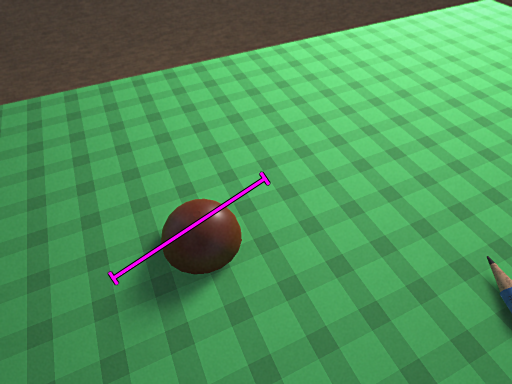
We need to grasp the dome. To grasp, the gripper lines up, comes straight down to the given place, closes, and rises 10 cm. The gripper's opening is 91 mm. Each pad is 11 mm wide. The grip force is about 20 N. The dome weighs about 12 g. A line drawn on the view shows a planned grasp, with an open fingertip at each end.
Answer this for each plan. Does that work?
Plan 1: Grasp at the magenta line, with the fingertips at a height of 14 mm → No
